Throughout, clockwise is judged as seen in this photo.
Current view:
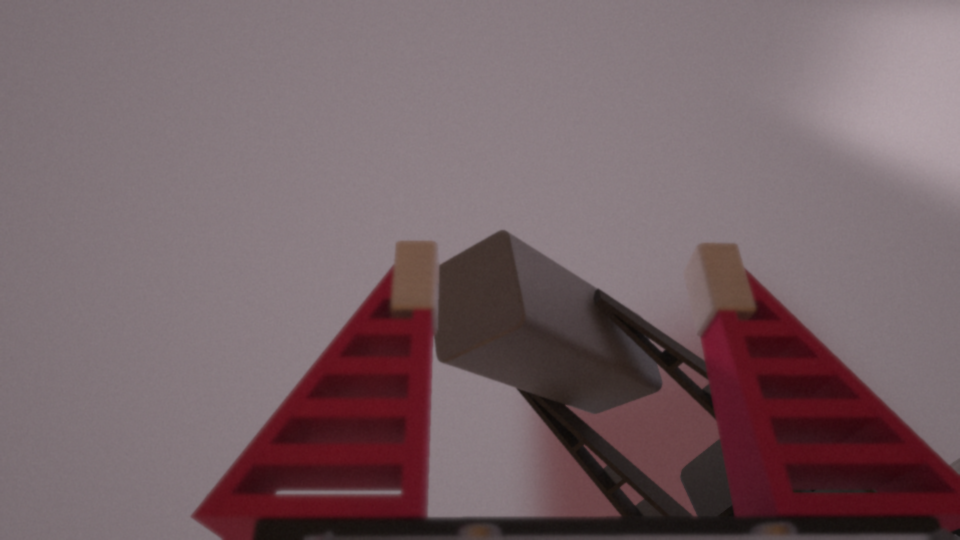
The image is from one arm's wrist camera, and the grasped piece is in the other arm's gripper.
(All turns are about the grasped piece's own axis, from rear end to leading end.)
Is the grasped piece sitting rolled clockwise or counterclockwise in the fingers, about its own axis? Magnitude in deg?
Clockwise, 19.6°

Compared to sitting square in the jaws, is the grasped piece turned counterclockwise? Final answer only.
No
